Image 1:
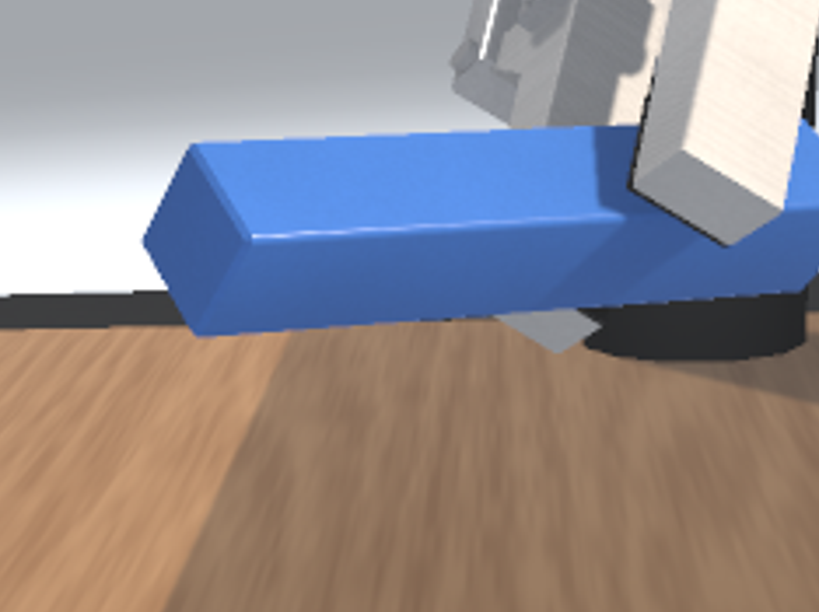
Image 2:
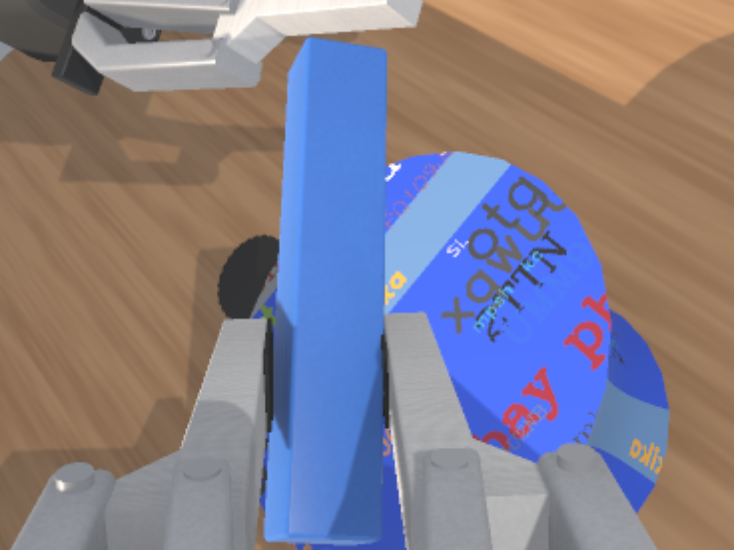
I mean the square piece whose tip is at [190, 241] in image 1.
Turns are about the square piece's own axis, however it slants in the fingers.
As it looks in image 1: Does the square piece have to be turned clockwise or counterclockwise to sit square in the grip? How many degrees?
clockwise, 16°

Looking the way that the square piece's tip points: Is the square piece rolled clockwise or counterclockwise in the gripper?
clockwise

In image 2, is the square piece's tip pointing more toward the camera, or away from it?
away

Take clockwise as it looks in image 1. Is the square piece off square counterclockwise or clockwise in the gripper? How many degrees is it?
counterclockwise, 16°
